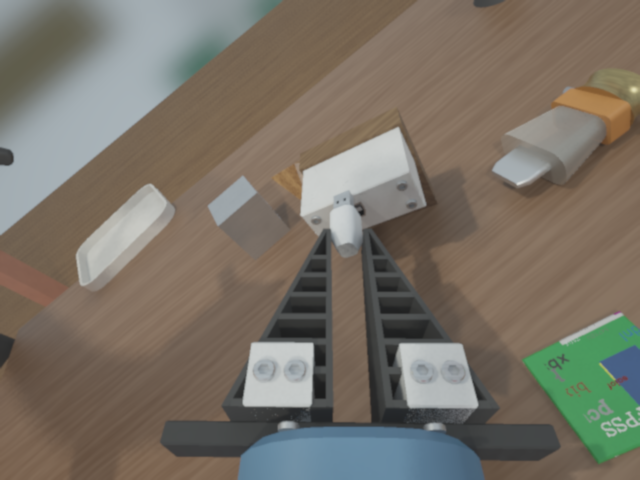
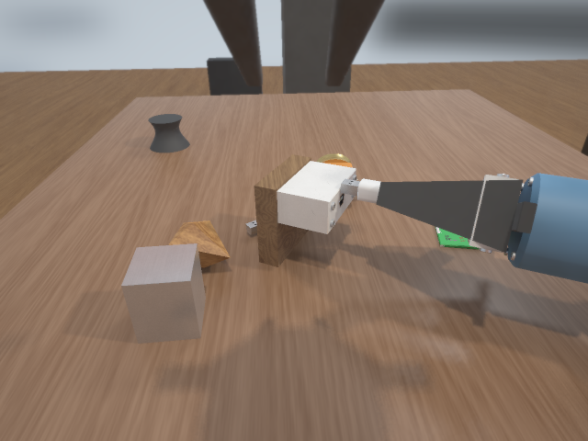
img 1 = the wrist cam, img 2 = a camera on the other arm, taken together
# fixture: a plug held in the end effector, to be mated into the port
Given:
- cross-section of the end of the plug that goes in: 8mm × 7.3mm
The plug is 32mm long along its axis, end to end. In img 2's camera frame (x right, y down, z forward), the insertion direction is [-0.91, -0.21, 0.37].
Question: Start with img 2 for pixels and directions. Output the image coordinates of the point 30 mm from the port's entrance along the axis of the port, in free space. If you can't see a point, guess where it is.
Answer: (386, 208)

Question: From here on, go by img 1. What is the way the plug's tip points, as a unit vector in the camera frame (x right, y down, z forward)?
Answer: [0.01, -0.74, 0.68]

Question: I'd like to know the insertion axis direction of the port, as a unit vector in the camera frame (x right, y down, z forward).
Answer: [0.01, -0.74, 0.68]

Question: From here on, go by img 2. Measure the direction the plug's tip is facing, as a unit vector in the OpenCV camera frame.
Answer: [-0.91, -0.20, 0.37]

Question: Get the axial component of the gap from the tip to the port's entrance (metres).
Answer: 0.0002 m

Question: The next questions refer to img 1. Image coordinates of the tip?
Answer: (344, 198)

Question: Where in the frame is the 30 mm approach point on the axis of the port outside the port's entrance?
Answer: (359, 260)

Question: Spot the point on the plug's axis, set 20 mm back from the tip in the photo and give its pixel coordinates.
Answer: (346, 229)

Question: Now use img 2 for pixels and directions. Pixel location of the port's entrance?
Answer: (341, 199)

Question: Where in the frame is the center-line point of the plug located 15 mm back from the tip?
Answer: (364, 190)

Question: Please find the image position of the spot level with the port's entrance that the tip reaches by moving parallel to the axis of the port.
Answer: (342, 186)

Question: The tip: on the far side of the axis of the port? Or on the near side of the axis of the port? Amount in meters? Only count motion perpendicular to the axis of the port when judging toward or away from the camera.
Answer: Near side, 0.0053 m

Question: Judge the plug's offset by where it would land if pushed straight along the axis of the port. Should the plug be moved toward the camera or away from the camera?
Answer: away from the camera

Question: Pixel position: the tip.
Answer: (342, 186)

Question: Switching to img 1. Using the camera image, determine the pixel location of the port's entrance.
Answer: (355, 211)

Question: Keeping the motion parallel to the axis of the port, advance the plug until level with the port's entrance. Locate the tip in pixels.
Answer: (344, 197)
